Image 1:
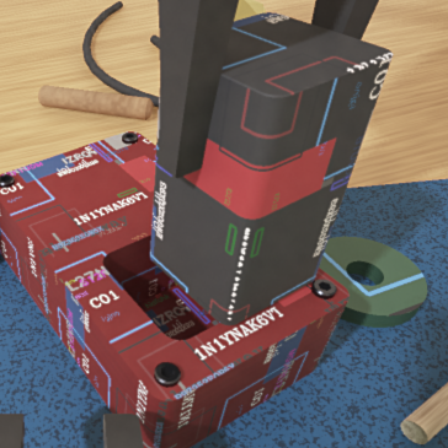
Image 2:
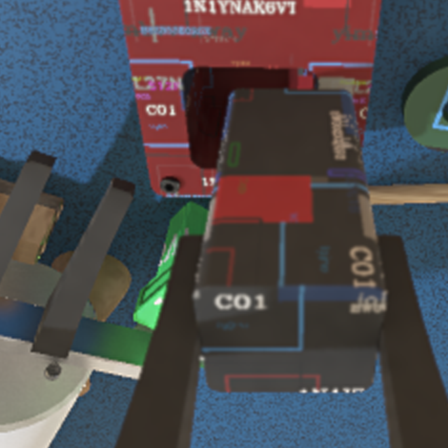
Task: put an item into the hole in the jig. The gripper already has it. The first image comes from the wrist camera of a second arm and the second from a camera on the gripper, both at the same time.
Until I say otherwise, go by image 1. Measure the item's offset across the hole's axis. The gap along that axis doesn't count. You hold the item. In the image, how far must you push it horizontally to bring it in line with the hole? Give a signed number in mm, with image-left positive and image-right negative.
+10 mm
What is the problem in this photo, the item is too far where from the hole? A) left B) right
B
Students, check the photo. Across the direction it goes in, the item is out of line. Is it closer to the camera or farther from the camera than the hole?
Farther
